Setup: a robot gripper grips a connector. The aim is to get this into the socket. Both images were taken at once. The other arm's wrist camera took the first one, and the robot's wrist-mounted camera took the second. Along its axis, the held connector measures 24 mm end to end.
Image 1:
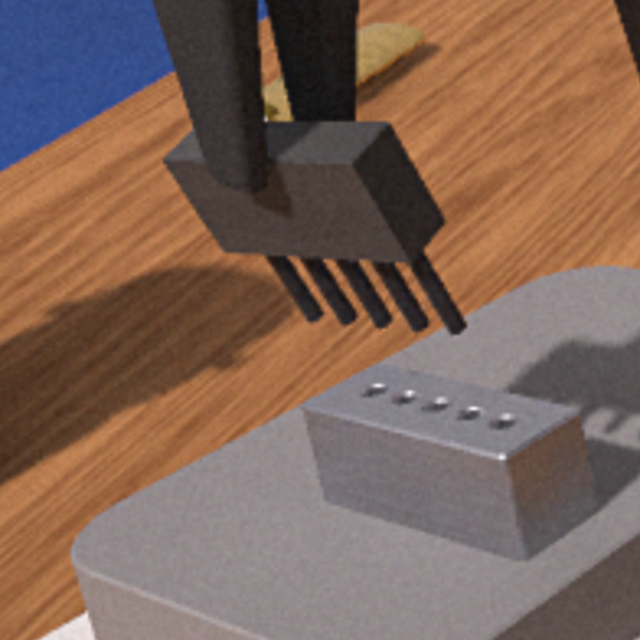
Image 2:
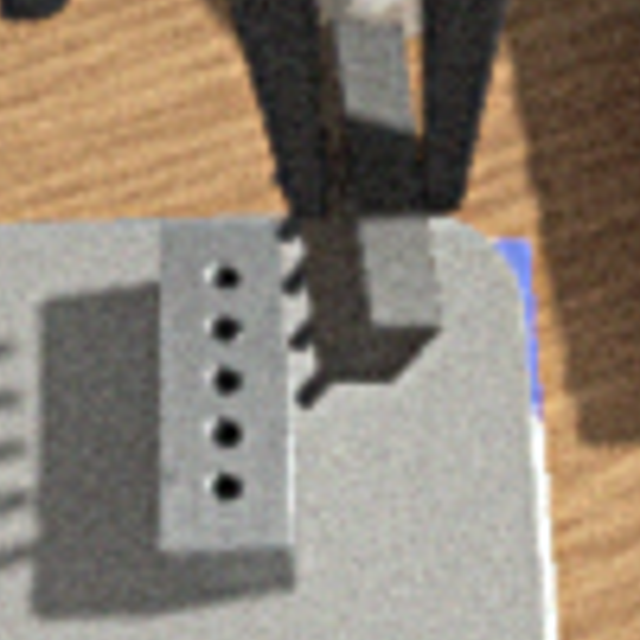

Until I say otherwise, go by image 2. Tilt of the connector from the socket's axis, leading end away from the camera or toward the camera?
away
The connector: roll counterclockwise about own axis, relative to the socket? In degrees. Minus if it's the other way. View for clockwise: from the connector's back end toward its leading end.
5
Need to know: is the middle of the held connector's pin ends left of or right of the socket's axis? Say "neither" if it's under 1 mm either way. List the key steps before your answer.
Leading end at [292, 286], socket at [225, 378]
Gap along the axis ≈ 12.9 mm
Pushed straight in, it lands at [297, 347]
Its miss has a component of 75.5 px right
Scale that way ≈ 11.1 px/mm
Offset = 75.5 / 11.1 = 6.8 mm
Answer: right
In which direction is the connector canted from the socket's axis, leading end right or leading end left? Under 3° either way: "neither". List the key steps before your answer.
Leading end at [292, 286]
20 mm back along its center line: [371, 188]
If it were straight, that would be at [283, 179]
The difference has a component of 86.2 px right
At about 12.74 px/mm, that's 86.2 / 12.74 = 6.8 mm
Its back end leans asin(6.8 / 20) = 20° that way, so its leading end points left
Answer: left
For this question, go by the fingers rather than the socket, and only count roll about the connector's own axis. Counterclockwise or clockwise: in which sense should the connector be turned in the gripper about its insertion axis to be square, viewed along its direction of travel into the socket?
Clockwise
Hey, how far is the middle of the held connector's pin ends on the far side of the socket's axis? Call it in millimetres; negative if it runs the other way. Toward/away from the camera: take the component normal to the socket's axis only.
2.2
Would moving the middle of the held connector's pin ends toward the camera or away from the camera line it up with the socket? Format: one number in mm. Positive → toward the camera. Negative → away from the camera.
2.2
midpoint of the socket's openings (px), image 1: [436, 405]
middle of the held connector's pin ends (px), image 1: [384, 322]
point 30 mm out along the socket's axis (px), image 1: [380, 140]
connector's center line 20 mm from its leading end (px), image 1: [289, 169]
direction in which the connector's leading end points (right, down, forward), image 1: [0.35, 0.76, 0.55]
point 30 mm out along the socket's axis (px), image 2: [202, 231]
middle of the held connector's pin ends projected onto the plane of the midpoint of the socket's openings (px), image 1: [409, 436]
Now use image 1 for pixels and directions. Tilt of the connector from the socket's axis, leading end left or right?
right
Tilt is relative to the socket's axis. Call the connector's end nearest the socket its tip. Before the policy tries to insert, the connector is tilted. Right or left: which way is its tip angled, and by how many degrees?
Right, 16 degrees
